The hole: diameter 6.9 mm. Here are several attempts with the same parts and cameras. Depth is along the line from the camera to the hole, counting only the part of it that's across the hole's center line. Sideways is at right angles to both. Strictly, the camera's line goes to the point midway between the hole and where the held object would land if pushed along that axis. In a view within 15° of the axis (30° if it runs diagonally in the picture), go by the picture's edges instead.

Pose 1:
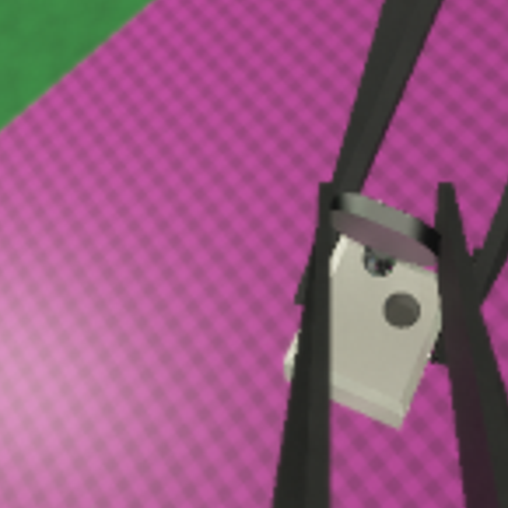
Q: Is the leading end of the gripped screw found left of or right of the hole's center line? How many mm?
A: left, 6 mm
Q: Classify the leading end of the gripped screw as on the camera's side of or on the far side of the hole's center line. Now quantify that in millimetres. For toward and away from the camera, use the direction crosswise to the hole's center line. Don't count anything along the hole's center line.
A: far side, 6 mm
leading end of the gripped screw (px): (378, 261)
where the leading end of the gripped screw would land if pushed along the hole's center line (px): (376, 275)
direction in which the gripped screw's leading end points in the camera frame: [-0.02, 0.38, 0.93]

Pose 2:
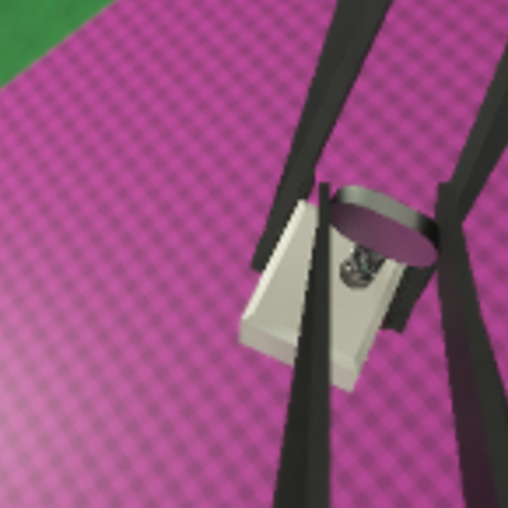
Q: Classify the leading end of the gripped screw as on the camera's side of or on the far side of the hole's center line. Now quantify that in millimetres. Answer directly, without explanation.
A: camera's side, 3 mm
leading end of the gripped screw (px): (362, 267)
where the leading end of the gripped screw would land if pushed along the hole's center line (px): (356, 289)
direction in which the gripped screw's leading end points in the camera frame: [-0.18, 0.46, 0.87]

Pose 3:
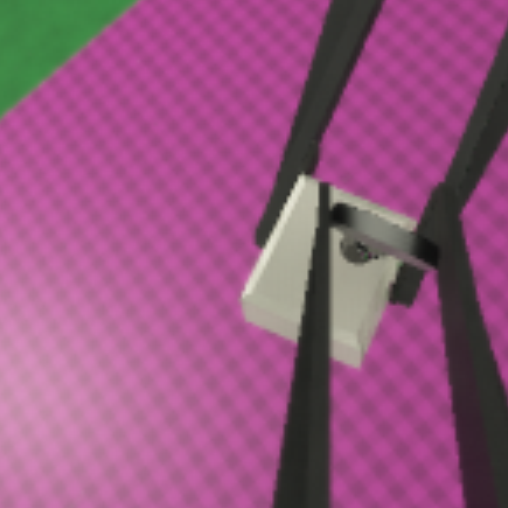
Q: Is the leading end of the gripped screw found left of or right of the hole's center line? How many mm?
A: right, 2 mm
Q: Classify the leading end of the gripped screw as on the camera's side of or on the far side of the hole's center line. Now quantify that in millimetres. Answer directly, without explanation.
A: 0 mm
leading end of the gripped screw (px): (371, 243)
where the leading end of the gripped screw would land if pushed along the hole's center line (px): (370, 249)
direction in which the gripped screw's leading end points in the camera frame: [-0.09, 0.14, 0.99]

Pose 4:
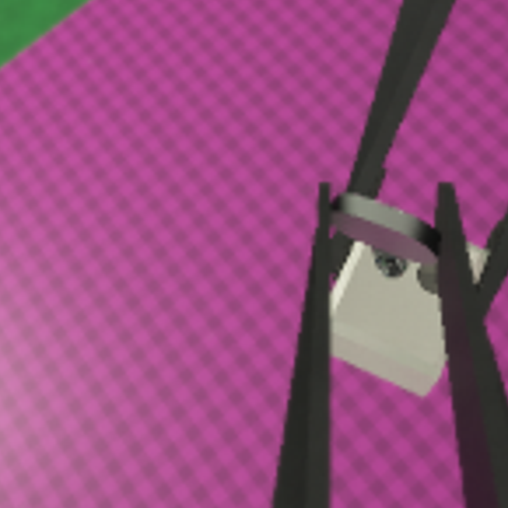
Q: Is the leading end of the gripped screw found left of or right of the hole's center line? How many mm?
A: left, 8 mm
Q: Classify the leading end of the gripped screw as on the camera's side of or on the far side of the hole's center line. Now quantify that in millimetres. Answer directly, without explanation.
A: camera's side, 4 mm
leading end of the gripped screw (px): (392, 263)
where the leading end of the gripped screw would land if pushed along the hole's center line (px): (386, 274)
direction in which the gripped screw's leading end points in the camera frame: [0.11, 0.40, 0.91]
